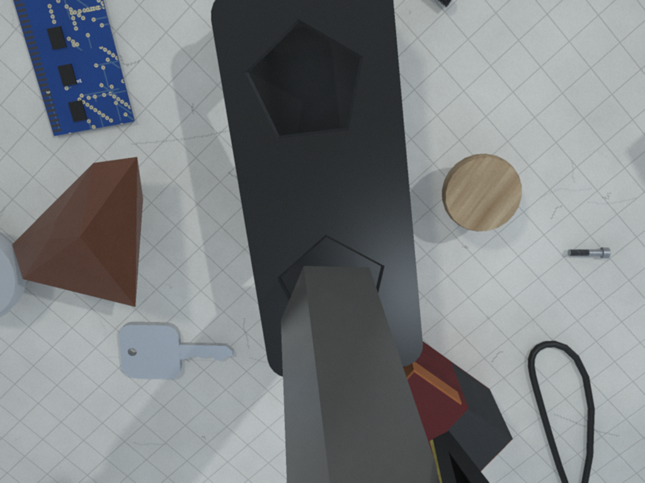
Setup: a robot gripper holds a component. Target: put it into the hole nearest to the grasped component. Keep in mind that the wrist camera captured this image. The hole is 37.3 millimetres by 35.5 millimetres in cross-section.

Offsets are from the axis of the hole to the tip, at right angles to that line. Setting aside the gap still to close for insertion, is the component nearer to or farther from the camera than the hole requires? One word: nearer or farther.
farther
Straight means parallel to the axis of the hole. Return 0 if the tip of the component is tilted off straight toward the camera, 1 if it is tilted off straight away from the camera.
0
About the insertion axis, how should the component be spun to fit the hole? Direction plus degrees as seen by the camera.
CW 26°
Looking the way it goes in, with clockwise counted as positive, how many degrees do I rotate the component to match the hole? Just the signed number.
+26
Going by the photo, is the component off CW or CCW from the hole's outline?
It's off 26° CCW.
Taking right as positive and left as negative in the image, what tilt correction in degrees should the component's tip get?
5°
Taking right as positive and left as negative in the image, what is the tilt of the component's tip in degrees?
-5°
